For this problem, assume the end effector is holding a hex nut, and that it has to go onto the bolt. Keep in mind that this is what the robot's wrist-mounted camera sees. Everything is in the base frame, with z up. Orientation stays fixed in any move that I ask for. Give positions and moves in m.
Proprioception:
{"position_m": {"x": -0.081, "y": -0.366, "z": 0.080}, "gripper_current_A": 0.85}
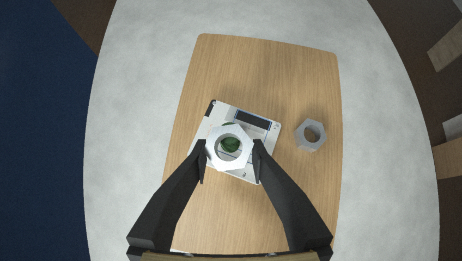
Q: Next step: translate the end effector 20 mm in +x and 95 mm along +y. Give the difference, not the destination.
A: {"x": 0.020, "y": 0.095, "z": 0.000}
